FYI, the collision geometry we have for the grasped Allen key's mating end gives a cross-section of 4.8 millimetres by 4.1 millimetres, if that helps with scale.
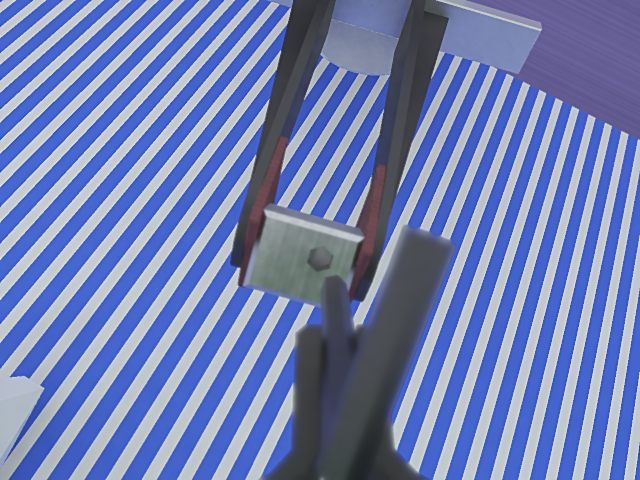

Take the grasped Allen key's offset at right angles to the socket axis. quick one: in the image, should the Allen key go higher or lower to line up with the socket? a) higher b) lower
a
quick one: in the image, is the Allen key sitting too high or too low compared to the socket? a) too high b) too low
b
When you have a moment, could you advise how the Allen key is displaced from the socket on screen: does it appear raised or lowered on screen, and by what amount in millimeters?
Lowered, 2.6 mm
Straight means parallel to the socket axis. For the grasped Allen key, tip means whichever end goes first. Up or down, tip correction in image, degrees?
Down 2°
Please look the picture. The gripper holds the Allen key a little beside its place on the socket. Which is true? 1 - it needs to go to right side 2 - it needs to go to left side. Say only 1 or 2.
2
